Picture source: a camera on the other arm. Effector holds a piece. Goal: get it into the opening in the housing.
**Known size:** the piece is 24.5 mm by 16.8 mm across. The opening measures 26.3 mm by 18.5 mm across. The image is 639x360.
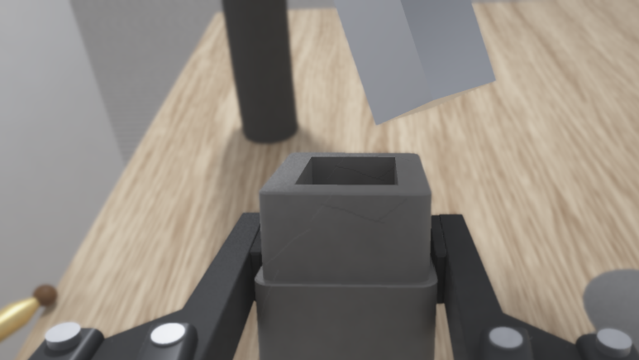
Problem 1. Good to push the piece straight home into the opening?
No. Tilt the piece's tail end 20° to the right and 10° nearer to the camera, pivoting on its leading end. Roll it 31° clockwise, as seen from its tail end. Move the piece 17.1 mm to the left and 16.2 mm nearer to the camera. Then guide it straight in.
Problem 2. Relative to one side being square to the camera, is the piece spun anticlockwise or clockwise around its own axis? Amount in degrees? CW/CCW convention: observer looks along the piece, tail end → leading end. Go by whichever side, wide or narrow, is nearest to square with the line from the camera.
Anticlockwise, 36°
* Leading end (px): (432, 104)
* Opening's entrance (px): (350, 169)
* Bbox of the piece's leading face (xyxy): [375, 80, 496, 125]
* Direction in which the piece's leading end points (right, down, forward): [0.32, 0.94, 0.08]
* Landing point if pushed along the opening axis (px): (431, 155)
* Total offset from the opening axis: 23.6 mm
